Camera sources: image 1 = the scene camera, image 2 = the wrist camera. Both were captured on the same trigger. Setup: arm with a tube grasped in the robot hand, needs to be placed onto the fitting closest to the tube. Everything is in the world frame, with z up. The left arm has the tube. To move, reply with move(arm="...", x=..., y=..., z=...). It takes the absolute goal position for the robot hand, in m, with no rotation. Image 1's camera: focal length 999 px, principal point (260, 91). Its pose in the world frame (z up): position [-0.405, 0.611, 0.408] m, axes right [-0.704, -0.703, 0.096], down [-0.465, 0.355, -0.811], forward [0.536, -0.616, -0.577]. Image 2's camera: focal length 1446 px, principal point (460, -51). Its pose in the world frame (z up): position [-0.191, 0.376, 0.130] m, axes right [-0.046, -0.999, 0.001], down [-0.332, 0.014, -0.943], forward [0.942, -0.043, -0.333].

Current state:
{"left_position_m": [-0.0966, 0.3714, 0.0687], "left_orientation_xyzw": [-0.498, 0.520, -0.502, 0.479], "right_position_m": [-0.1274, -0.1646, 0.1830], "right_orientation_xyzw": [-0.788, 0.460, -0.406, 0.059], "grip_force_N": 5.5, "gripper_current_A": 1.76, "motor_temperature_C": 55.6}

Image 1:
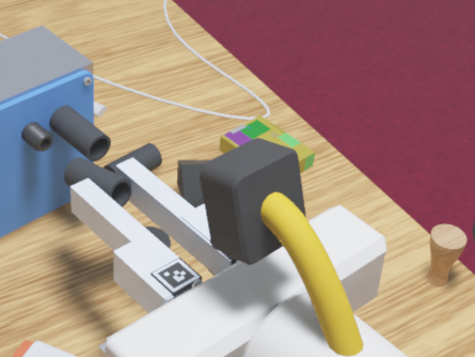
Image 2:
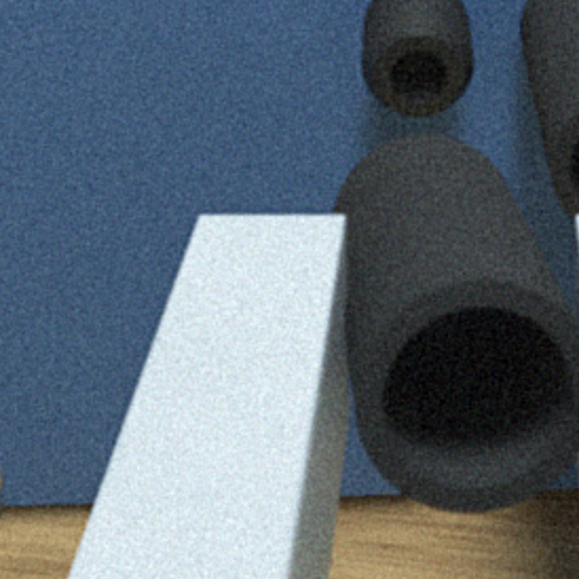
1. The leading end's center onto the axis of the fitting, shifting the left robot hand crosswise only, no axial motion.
move(arm="left", x=-0.0966, y=0.3713, z=0.0705)

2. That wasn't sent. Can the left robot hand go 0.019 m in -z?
move(arm="left", x=-0.0966, y=0.3714, z=0.0497)
